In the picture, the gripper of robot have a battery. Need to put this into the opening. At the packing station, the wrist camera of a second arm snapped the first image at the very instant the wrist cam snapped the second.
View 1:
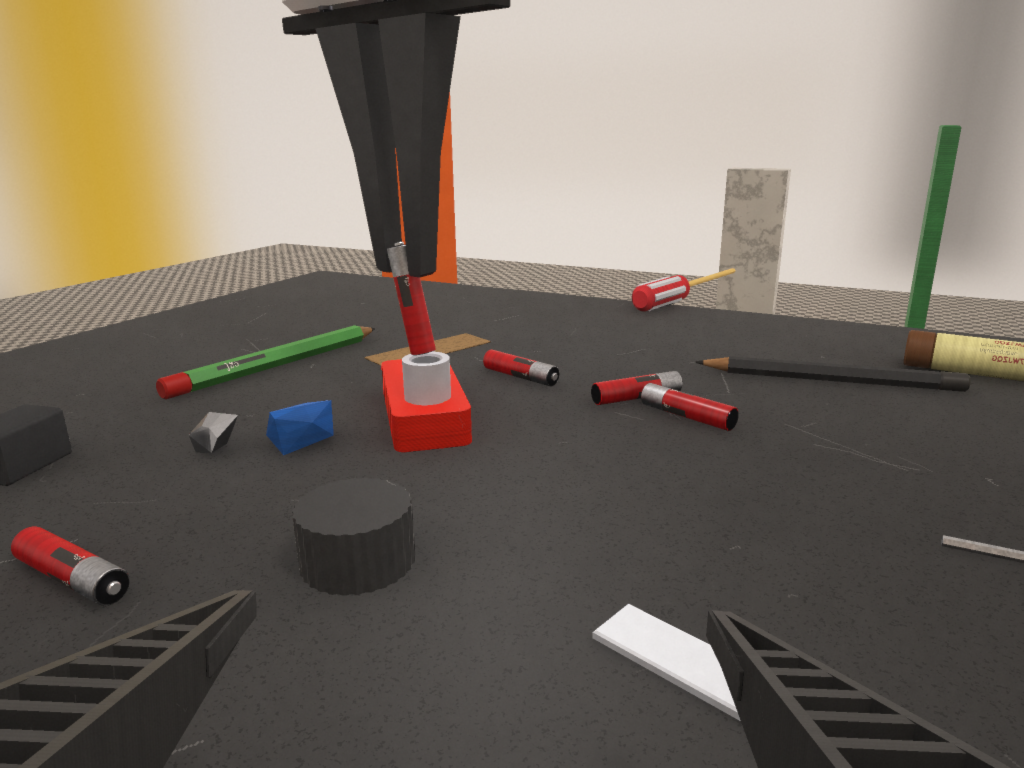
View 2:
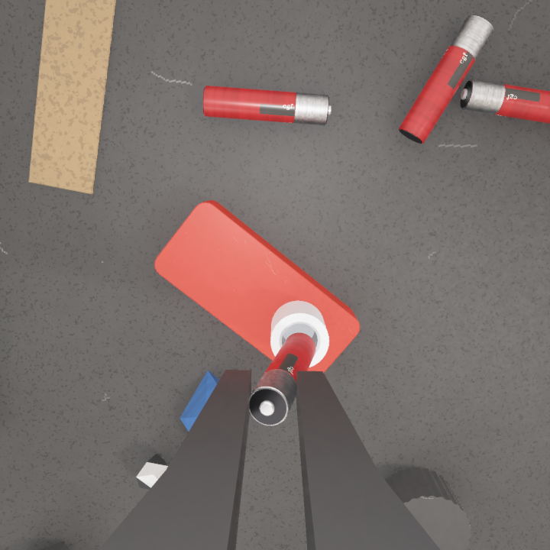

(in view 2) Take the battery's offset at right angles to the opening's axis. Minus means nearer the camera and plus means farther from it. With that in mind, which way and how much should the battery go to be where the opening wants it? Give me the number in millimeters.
-1.1 mm
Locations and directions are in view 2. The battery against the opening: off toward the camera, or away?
away
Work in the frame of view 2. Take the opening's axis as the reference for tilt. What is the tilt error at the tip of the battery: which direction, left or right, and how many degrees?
Right, 13°
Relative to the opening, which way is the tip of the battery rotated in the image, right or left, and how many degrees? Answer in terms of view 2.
Right, 13 degrees
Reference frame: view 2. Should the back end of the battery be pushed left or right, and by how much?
Right, 13°
